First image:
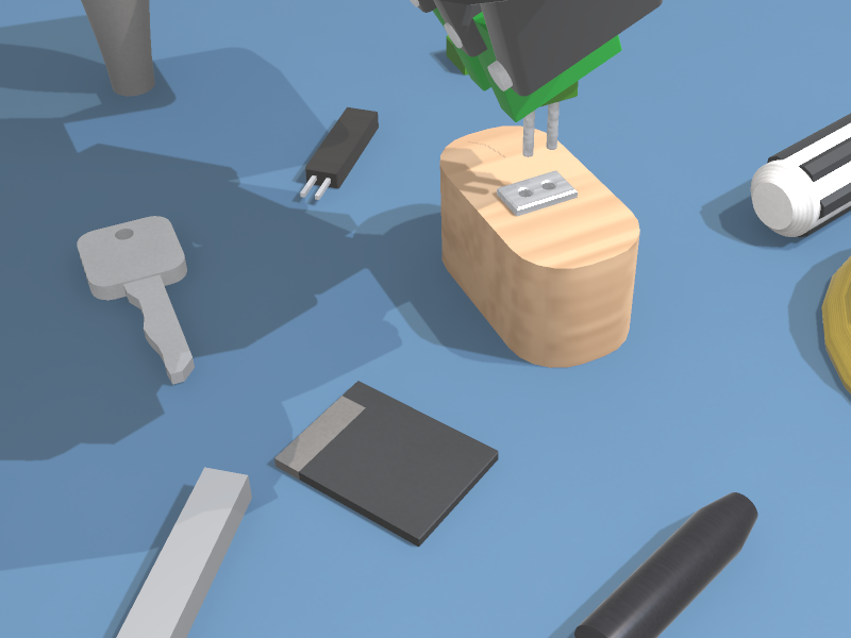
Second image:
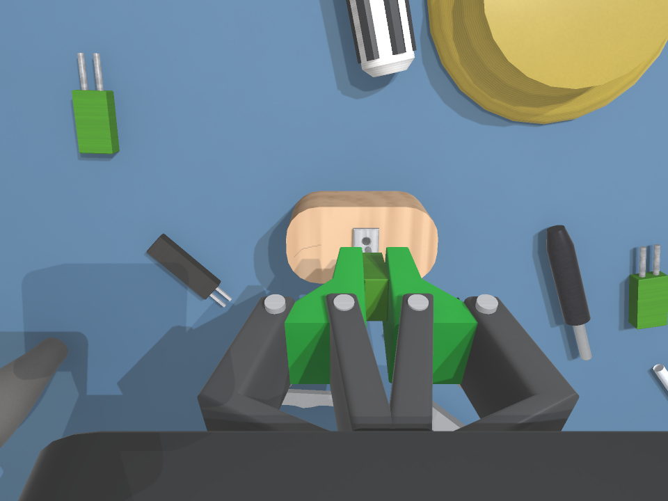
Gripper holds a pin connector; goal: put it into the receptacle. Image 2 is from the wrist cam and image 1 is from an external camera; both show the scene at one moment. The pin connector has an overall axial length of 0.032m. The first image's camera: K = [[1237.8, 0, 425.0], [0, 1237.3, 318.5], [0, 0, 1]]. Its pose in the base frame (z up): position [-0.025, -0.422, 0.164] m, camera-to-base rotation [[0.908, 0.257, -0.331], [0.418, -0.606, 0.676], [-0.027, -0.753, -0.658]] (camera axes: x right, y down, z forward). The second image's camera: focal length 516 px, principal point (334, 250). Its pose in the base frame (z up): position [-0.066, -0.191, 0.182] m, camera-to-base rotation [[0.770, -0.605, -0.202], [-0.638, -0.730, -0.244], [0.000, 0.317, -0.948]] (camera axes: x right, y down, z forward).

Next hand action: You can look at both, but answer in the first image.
It's lined up and straight, so slide it straight in.
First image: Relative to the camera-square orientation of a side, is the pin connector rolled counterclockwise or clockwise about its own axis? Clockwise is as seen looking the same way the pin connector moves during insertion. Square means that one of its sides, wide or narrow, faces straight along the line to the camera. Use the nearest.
Counterclockwise
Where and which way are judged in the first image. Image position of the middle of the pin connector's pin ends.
(539, 150)
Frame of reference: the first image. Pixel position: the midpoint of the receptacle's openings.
(537, 188)
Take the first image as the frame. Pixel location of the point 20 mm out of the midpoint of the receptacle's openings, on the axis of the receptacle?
(540, 97)
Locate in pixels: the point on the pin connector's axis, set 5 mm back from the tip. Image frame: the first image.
(540, 127)
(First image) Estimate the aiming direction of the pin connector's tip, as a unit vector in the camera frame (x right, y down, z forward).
[0.03, 0.75, 0.66]
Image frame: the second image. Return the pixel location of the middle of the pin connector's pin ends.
(367, 257)
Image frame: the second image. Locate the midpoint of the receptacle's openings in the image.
(366, 249)
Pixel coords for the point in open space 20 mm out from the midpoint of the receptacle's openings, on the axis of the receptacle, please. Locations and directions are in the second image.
(370, 271)
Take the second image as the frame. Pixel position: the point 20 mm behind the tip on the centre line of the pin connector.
(372, 282)
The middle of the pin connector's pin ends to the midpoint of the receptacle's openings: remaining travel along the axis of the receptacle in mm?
9 mm
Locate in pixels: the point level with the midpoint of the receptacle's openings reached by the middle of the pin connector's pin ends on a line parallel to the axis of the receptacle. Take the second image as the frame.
(366, 248)
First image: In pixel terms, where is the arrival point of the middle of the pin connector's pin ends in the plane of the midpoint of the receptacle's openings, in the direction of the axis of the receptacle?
(538, 188)
